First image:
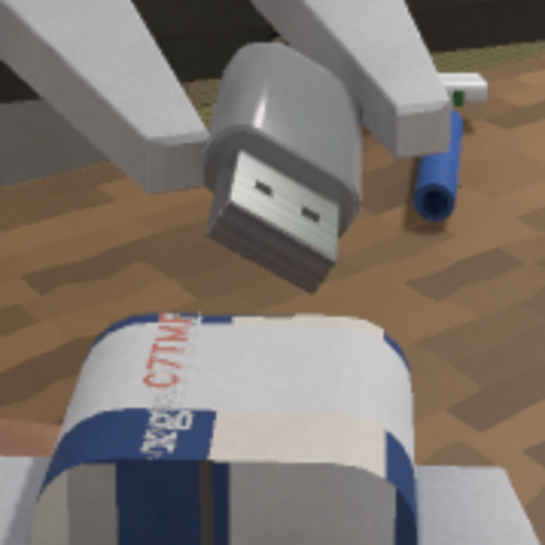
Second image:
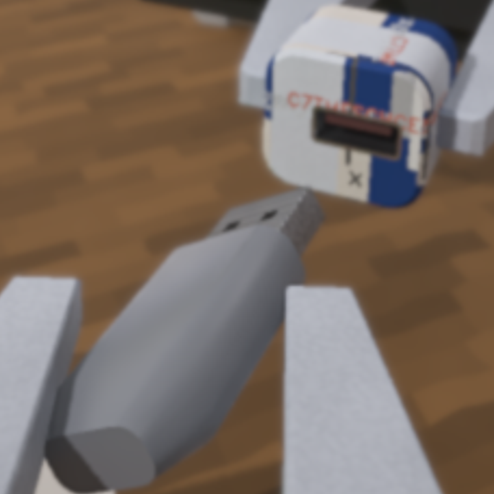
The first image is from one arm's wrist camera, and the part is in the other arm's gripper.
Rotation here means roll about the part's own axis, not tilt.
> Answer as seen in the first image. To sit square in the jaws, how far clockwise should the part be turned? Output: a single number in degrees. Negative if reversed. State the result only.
-30
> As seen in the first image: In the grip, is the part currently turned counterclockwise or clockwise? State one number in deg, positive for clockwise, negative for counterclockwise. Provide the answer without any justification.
30
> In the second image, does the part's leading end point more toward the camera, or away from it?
away
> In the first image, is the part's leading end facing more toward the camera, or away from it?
toward
